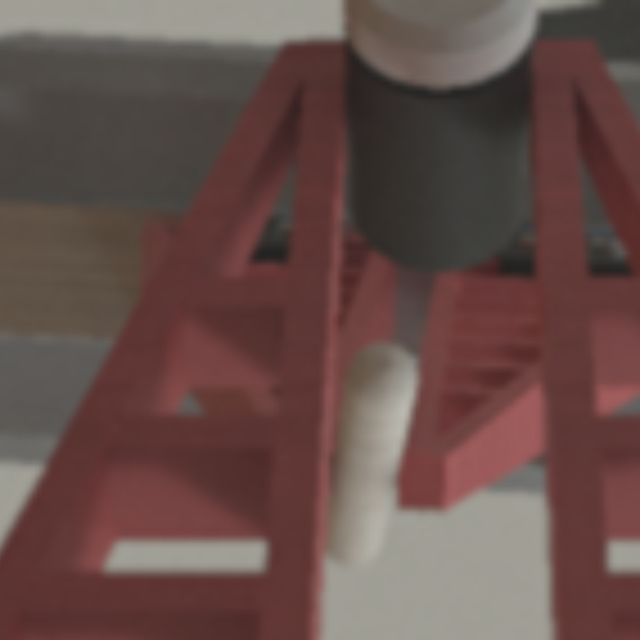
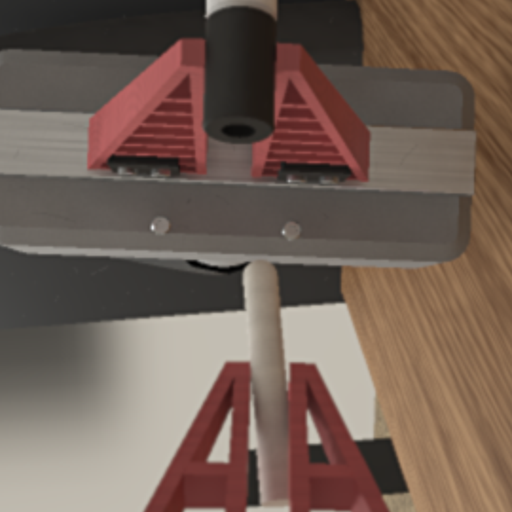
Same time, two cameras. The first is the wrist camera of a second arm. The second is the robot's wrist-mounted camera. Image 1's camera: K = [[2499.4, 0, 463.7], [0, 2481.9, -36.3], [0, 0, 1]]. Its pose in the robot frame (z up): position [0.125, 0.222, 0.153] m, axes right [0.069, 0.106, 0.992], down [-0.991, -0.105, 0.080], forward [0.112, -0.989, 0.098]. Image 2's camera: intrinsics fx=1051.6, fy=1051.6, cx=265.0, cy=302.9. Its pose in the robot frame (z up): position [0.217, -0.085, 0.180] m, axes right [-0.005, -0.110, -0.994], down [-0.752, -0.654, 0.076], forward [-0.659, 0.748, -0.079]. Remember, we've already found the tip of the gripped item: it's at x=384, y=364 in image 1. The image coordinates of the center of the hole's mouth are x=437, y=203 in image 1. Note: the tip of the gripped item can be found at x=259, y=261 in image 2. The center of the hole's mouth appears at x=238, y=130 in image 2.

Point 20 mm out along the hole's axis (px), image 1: x=435, y=364
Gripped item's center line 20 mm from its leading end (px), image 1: x=365, y=464
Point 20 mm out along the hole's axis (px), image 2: x=235, y=251
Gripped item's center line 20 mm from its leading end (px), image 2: x=269, y=386
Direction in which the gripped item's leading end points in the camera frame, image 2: [-0.08, -0.92, 0.38]
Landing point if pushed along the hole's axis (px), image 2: x=261, y=129
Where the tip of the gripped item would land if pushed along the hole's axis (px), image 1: x=381, y=190
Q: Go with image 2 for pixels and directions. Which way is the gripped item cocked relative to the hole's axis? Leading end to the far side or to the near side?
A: Far side
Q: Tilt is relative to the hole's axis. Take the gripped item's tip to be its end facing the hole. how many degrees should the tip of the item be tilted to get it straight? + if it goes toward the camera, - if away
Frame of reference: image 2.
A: +8°
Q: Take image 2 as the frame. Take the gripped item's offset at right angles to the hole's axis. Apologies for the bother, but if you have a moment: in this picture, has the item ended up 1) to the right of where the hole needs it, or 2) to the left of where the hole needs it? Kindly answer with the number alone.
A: 1
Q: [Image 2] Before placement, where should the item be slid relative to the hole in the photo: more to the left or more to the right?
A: It should be slid more to the left.
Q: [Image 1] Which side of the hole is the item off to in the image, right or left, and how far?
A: Left, 4 mm
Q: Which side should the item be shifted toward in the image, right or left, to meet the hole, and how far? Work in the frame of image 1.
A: Right, 4 mm
